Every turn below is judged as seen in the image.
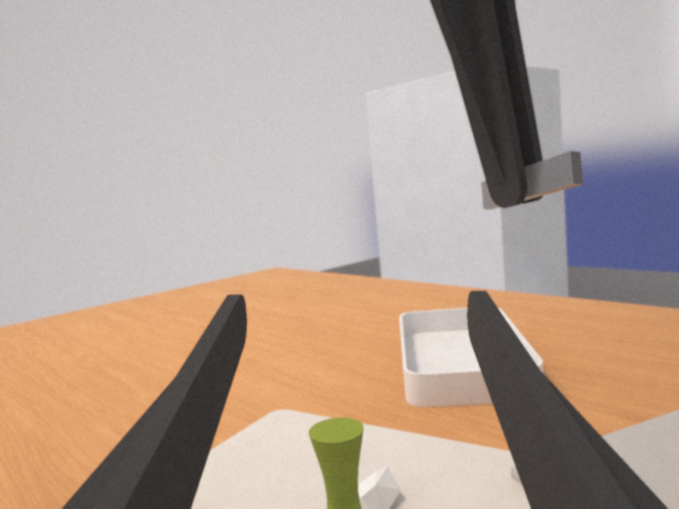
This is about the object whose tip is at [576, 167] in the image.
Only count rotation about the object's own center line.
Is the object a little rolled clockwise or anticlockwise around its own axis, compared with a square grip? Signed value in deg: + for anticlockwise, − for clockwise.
-12

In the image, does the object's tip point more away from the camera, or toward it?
Toward
